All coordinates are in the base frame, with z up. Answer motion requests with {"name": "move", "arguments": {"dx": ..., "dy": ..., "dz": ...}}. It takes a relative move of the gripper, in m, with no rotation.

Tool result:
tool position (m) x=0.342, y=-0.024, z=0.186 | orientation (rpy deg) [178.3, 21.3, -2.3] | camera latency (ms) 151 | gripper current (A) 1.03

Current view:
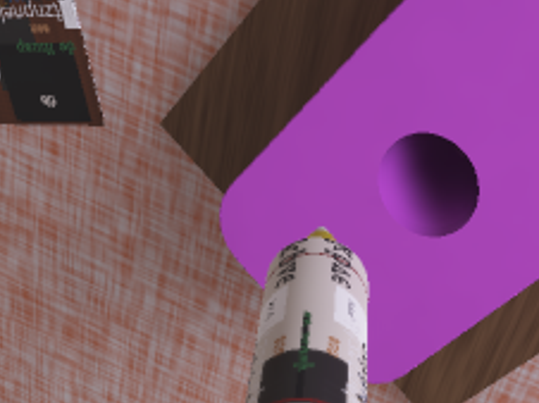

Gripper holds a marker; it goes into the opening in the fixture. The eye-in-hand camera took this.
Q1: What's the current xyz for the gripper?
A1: x=0.342, y=-0.024, z=0.186

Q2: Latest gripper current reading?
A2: 1.03 A

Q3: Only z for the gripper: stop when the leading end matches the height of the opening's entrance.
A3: {"name": "move", "arguments": {"dx": 0.000, "dy": 0.000, "dz": -0.035}}
